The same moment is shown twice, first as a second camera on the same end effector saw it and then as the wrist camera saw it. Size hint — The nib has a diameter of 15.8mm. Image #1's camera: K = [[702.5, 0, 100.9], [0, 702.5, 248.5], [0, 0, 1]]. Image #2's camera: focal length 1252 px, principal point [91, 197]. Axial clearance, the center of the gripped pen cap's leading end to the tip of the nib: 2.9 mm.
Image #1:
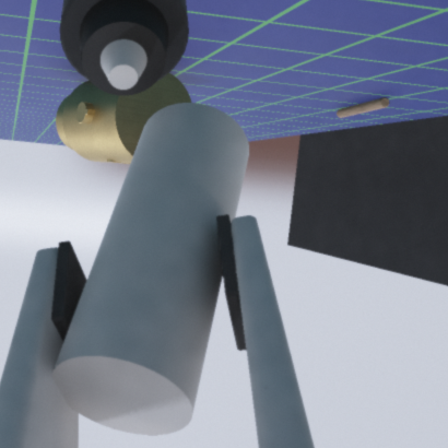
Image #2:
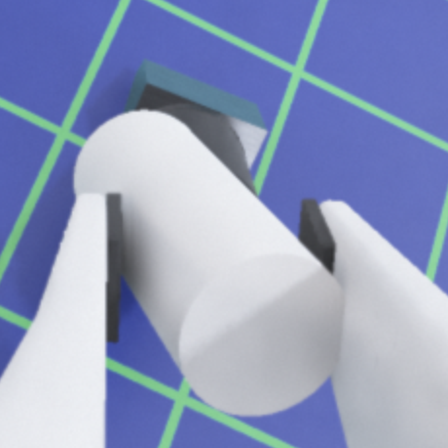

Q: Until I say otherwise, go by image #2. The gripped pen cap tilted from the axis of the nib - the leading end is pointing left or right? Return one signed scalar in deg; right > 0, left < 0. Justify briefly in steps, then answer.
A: Leading end at [138, 174]
50 mm back along its center line: [264, 335]
If it were straight, that would be at [147, 330]
The difference has a component of 116.0 px right
At about 9.68 px/mm, that's 116.0 / 9.68 = 12.0 mm
Its back end leans asin(12.0 / 50) = 14° that way, so its leading end points left
=> -14
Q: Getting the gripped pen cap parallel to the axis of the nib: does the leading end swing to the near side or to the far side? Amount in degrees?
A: 3° to the far side
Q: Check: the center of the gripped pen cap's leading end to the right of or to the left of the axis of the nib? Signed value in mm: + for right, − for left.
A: -6.9
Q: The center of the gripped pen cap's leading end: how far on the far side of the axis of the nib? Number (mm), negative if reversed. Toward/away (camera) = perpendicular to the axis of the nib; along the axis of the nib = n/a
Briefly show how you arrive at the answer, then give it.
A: Image #2: leading end at [138, 174], nib at [197, 264]
Image #1: leading end at [194, 146], nib at [123, 77]
Let g be the gap along the axis, d the offset away from image #2's camera, and s the offset to the right in image #2
s ≈ -6.9 mm
In image #2 it looks -13.7 mm out along the axis: 0.39 g + 0.92 d + 0.04 s = -13.7
In image #1 it looks 11.4 mm out along the axis: 0.55 g - 0.77 d + 0.33 s = 11.4
Solving: g = 2.8 mm, d = -15.8 mm
=> -15.8
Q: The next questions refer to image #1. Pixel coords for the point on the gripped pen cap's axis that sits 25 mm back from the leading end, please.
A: [163, 252]
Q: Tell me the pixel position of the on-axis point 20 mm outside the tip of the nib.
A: [121, 155]
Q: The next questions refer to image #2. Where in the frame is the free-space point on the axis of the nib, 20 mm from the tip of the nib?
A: [206, 323]
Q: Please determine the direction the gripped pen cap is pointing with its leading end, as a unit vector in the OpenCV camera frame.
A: [-0.23, -0.35, 0.91]
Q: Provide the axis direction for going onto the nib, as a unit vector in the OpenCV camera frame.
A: [0.02, -0.34, 0.94]
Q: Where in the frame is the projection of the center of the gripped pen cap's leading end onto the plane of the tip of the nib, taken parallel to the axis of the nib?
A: [138, 167]
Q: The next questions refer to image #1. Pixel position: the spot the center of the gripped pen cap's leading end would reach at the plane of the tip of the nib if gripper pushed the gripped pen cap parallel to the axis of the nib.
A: [193, 135]
